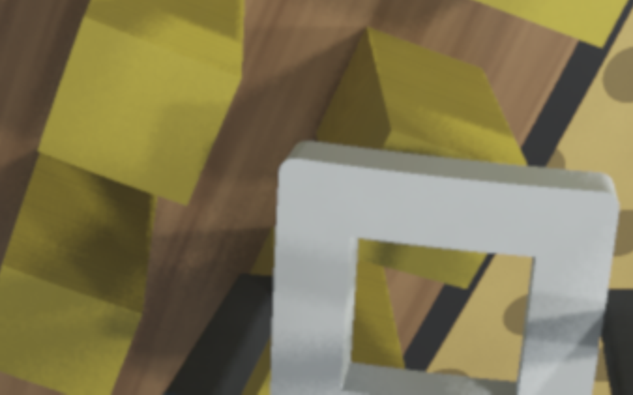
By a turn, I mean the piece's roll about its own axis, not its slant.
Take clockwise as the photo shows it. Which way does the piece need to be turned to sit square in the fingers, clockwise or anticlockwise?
Anticlockwise

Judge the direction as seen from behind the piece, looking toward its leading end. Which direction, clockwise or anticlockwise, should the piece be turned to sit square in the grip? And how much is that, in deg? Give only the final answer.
Anticlockwise, 5°
